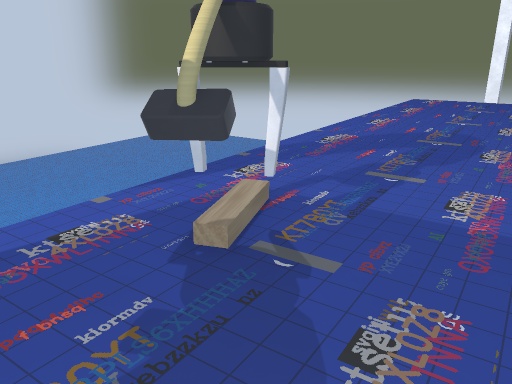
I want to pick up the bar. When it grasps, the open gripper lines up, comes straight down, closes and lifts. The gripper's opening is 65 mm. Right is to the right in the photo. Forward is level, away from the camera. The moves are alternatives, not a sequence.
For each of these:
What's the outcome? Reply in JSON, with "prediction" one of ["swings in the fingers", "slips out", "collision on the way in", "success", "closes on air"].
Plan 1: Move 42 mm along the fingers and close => {"prediction": "success"}
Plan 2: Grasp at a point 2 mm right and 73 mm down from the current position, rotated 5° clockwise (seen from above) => {"prediction": "collision on the way in"}
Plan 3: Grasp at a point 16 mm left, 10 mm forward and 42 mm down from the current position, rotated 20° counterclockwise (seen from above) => {"prediction": "collision on the way in"}
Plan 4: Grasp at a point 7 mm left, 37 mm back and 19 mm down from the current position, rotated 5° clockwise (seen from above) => {"prediction": "closes on air"}
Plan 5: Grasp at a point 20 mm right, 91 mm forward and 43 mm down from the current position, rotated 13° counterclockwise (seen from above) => {"prediction": "closes on air"}
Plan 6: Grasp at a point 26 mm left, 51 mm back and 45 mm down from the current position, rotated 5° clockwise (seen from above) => {"prediction": "success"}
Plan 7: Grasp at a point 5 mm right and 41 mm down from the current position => {"prediction": "success"}
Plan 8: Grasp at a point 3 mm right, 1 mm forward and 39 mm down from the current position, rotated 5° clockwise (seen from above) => {"prediction": "success"}
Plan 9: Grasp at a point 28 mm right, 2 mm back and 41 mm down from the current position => {"prediction": "collision on the way in"}
